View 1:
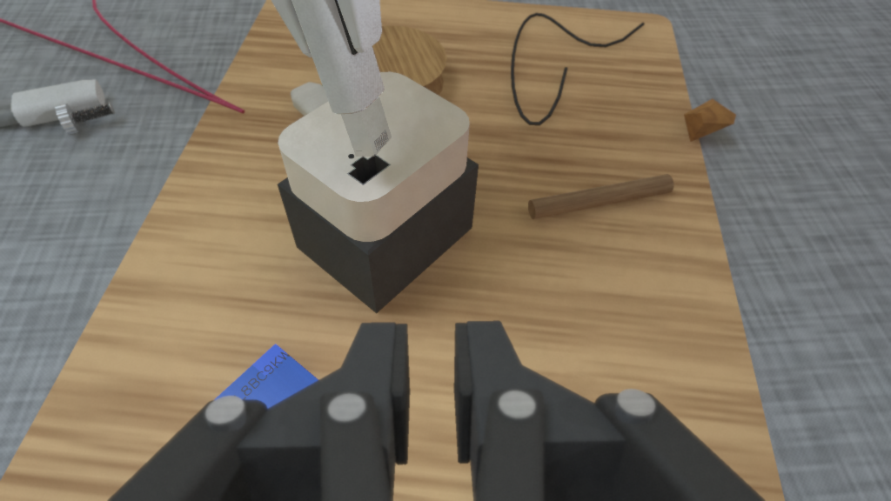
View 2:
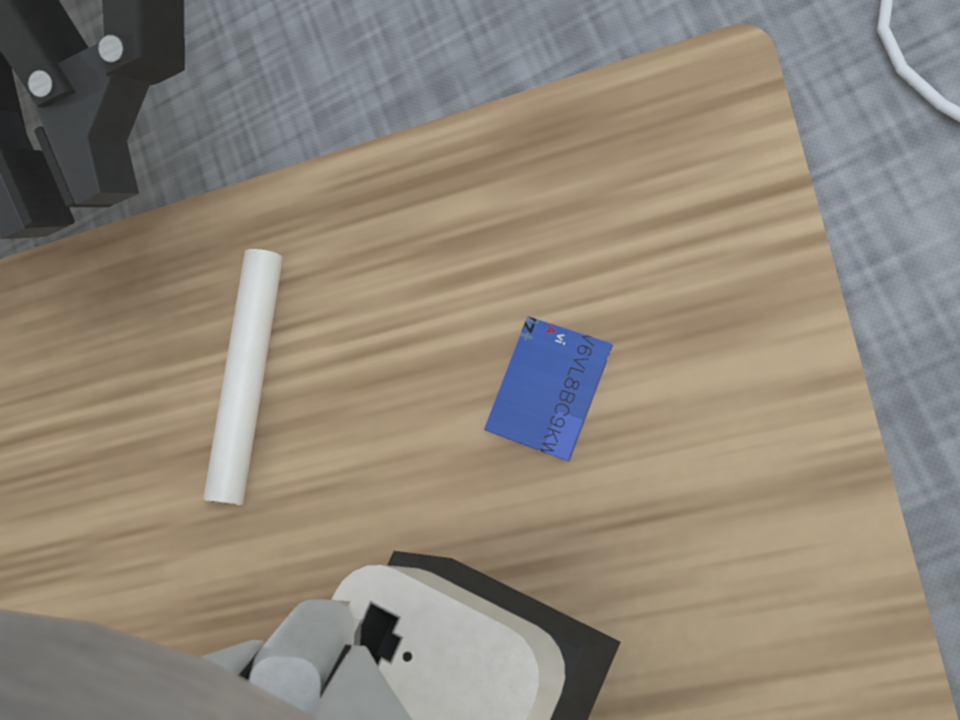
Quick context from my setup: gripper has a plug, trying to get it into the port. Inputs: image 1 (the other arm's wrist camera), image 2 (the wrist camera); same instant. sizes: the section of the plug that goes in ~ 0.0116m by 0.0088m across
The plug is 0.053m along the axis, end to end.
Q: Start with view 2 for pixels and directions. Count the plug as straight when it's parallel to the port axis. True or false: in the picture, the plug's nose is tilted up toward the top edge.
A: True

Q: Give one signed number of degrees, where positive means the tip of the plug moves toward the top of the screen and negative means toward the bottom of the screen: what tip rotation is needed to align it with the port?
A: -12

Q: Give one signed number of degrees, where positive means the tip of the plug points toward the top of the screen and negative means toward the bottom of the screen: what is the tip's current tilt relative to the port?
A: 12

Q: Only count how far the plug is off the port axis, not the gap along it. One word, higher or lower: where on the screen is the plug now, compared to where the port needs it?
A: higher

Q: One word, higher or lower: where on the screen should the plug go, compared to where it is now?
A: lower

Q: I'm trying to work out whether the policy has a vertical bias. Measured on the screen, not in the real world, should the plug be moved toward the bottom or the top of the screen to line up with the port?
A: Bottom

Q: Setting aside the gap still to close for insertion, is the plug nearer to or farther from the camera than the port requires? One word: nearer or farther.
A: farther

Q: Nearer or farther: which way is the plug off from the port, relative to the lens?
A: Farther

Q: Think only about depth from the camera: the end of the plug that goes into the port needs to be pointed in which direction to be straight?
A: Toward the camera

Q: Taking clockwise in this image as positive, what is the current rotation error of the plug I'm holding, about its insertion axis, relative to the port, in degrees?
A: -20°

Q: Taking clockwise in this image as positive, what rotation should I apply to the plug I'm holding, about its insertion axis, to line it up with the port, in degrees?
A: +20°
